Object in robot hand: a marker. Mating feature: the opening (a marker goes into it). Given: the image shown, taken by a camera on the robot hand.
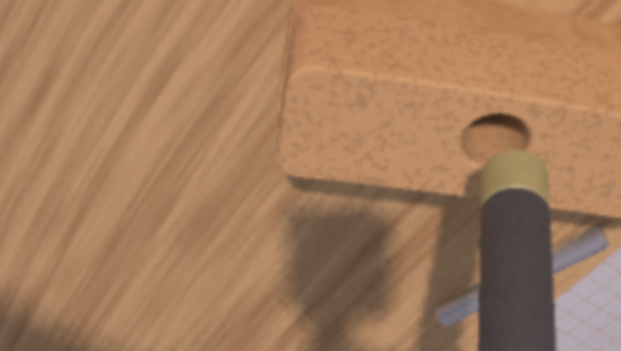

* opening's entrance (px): [496, 142]
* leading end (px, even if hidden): [514, 172]
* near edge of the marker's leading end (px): [511, 150]
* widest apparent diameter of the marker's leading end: 58 px
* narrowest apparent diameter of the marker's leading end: 43 px
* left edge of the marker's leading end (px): [485, 175]
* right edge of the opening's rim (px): [530, 136]
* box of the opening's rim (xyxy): [462, 115, 530, 168]
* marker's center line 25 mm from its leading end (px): [515, 247]
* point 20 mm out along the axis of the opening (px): [504, 191]
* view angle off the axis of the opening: 39 deg
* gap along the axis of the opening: 27 mm
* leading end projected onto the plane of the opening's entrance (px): [502, 105]
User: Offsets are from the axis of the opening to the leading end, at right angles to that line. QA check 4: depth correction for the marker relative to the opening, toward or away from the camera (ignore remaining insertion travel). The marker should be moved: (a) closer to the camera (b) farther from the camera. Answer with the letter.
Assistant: b
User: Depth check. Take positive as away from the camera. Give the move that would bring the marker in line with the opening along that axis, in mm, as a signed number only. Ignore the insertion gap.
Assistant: +12
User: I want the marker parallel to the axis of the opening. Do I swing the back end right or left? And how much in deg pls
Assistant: 6 deg right
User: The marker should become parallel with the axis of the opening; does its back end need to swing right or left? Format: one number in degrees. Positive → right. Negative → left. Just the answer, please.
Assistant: 6
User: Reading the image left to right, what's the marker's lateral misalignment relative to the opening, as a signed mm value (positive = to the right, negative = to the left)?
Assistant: +3 mm
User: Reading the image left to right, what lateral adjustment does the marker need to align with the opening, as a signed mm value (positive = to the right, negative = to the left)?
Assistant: -3 mm
